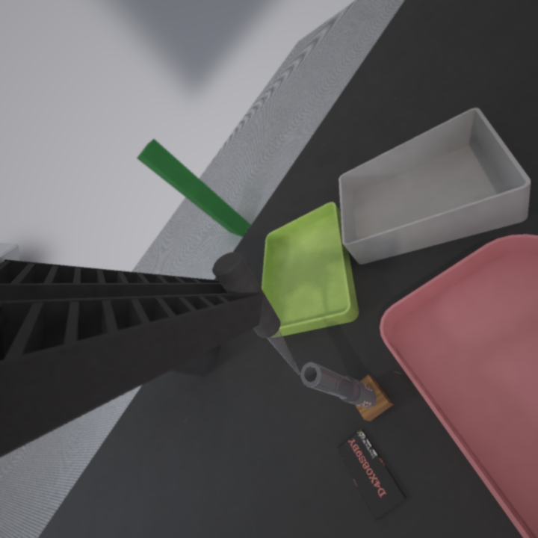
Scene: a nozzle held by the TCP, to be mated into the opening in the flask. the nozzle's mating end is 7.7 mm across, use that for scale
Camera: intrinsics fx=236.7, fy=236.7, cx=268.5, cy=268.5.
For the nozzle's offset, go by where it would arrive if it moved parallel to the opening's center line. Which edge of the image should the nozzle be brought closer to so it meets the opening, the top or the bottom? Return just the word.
top
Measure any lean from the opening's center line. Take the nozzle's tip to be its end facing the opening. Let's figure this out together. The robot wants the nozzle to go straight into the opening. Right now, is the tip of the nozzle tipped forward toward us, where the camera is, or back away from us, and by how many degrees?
Back away from us, 9 degrees.
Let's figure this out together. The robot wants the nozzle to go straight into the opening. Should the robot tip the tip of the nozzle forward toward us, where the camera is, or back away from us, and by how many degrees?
Forward toward us, 9 degrees.
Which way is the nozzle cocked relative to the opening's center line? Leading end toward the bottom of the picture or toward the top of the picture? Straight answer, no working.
Down
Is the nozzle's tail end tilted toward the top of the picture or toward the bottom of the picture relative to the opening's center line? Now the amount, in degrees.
18° up
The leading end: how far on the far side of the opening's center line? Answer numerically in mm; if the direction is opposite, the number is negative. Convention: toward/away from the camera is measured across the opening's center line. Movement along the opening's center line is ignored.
1
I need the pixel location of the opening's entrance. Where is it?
x=310, y=374
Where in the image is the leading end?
x=299, y=373
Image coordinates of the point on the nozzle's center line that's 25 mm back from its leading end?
x=284, y=351
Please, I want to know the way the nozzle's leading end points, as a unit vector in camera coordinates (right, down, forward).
[0.37, 0.72, 0.58]
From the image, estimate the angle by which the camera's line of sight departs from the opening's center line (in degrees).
32
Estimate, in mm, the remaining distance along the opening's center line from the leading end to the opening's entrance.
11 mm
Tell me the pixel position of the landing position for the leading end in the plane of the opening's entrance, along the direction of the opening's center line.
x=308, y=377
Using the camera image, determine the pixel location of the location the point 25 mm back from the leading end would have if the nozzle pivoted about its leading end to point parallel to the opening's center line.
x=272, y=363
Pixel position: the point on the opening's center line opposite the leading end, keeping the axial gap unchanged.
x=300, y=370
